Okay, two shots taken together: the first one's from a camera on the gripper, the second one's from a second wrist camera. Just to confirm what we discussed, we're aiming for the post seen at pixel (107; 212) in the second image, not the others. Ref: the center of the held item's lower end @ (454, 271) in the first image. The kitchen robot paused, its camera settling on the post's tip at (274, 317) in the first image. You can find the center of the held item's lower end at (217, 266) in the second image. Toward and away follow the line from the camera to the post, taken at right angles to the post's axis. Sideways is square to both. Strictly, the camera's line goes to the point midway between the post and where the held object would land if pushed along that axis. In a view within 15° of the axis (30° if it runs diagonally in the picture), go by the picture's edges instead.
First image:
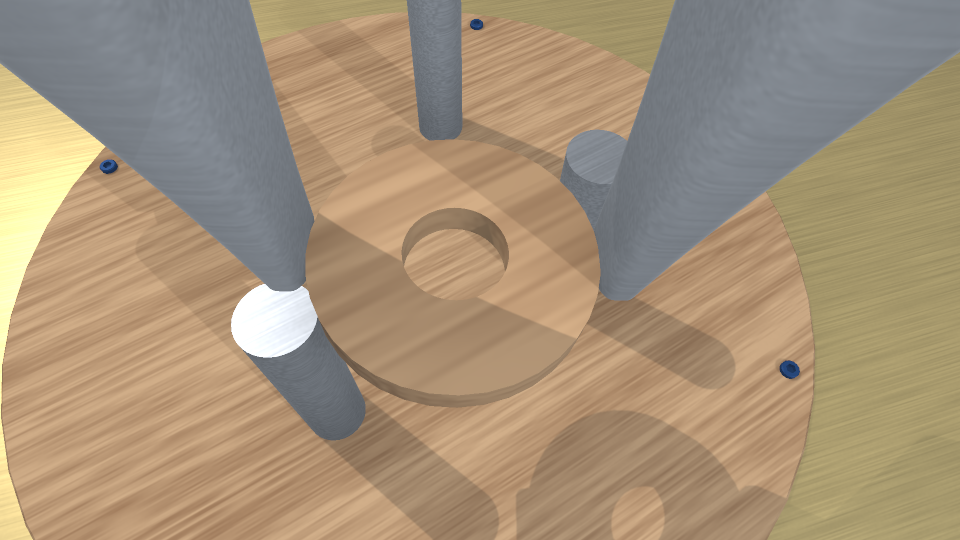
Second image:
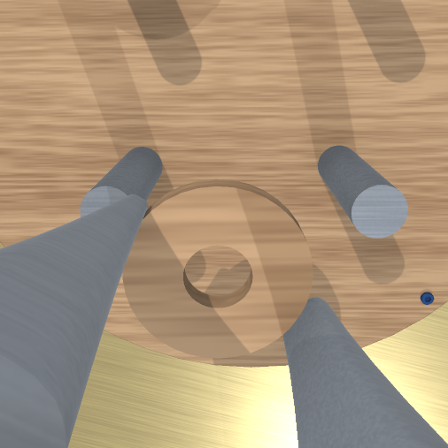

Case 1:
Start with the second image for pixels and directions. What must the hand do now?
Swing the held item's back end 2° left, pivoting on its leading end. Move the held item 32.8 mm left. Then slide it straight on.

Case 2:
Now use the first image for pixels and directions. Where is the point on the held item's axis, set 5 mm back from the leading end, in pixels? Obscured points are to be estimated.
(455, 257)

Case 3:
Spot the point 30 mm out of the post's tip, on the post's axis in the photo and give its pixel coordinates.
(212, 224)

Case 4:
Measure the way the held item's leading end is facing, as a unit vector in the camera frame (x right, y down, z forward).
[-0.07, 0.49, 0.87]

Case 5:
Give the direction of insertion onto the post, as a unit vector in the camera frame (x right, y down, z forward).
[-0.03, 0.50, 0.87]

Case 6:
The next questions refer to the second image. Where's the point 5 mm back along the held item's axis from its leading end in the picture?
(217, 274)

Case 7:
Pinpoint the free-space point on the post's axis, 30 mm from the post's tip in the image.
(76, 254)

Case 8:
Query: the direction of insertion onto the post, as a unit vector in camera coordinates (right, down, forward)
[0.03, -0.29, 0.96]

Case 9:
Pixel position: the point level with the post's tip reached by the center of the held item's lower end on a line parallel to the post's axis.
(218, 254)

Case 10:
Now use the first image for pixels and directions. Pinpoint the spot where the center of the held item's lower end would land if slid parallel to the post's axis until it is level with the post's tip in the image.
(455, 292)
